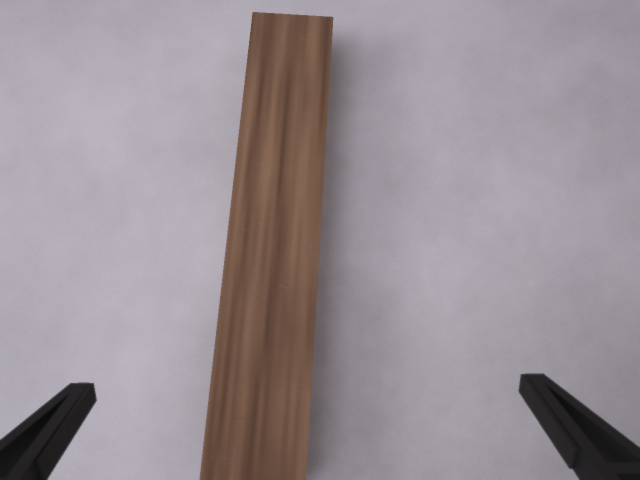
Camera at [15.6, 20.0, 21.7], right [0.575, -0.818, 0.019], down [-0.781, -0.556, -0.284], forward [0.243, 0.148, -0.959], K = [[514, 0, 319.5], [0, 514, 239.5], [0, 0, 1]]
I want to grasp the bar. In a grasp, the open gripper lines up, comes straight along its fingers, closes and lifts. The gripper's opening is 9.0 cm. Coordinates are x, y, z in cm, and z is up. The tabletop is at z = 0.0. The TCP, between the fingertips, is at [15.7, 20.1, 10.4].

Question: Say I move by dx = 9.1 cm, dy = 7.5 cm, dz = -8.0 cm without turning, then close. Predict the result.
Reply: It's held firmly, and lifts cleanly.

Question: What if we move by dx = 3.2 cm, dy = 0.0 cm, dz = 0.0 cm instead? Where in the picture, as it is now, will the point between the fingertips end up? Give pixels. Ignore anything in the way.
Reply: [391, 267]

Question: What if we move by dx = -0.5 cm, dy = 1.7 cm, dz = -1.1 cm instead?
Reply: [239, 363]

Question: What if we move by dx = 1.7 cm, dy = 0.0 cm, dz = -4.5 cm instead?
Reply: [342, 340]

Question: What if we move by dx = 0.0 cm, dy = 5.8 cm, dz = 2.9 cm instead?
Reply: [42, 188]

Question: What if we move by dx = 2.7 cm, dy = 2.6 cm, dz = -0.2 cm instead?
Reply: [285, 224]

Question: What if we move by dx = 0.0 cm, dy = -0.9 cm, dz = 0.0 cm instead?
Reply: [343, 412]

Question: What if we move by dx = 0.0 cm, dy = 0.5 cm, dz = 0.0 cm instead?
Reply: [291, 373]
